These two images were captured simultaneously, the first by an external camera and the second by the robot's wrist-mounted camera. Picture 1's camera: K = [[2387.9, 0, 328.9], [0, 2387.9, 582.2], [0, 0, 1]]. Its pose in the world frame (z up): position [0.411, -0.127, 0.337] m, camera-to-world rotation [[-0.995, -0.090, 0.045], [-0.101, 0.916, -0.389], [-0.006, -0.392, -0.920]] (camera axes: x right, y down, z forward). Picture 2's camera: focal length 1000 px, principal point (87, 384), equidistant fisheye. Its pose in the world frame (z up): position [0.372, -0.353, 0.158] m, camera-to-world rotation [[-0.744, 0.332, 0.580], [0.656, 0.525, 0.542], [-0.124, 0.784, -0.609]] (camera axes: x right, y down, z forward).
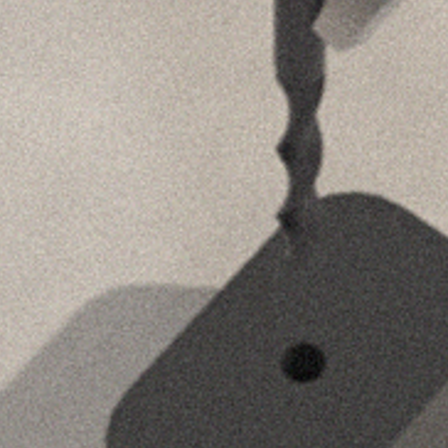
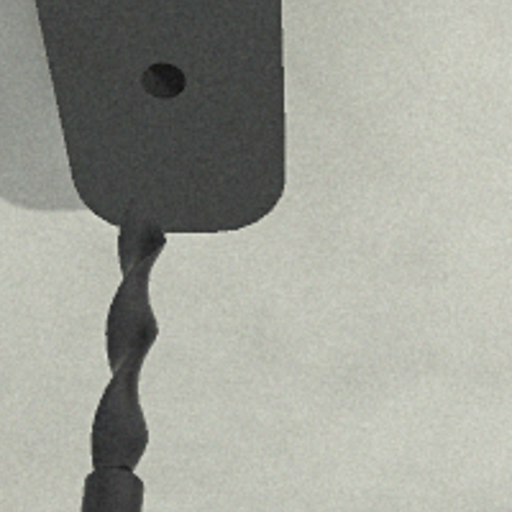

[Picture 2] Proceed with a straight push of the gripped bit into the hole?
Yes. It's lined up and straight, so guide it straight in.
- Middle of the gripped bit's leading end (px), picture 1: (297, 251)
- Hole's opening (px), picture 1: (303, 362)
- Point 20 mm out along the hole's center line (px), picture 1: (300, 293)
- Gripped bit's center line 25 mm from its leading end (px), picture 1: (299, 144)
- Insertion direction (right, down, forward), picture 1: [0.01, 0.39, 0.92]
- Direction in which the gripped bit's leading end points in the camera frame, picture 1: [-0.02, 0.40, 0.92]
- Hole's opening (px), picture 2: (163, 81)
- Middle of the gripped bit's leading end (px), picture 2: (144, 215)
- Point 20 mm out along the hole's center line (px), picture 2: (153, 163)
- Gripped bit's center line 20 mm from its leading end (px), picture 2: (132, 329)
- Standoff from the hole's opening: 30.9 mm
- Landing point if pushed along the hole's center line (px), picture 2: (161, 81)
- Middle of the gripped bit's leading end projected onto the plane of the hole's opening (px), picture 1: (301, 361)
